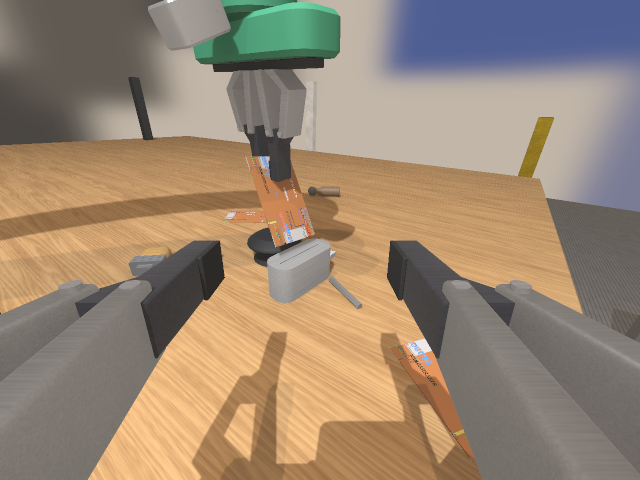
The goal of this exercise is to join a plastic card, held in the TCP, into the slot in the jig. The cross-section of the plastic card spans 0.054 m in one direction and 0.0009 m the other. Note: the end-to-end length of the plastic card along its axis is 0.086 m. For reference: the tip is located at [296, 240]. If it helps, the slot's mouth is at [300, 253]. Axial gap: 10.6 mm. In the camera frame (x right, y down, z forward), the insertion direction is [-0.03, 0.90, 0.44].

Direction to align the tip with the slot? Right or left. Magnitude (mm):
right, 3.7 mm
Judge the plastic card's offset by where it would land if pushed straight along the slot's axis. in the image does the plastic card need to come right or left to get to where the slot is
right
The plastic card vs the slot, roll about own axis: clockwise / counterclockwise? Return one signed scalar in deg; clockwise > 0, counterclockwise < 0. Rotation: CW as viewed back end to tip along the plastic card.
-1.3
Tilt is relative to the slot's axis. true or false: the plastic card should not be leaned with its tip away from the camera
false
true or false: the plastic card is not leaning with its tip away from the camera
true
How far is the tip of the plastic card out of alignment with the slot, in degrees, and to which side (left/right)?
17.7 degrees, right
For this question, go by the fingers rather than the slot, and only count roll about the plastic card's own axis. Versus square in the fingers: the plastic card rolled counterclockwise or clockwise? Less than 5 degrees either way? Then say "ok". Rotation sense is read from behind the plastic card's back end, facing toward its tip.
ok
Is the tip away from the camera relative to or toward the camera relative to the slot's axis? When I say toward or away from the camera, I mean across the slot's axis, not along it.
away
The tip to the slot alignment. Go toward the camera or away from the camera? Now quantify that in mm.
toward, 6.3 mm
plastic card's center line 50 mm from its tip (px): [280, 191]
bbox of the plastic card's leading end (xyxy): [276, 234, 314, 247]
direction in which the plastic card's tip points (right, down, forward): [0.31, 0.95, 0.02]
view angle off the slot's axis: 61.3 degrees
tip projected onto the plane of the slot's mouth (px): [296, 250]
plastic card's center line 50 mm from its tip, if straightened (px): [296, 190]
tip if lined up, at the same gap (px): [300, 243]
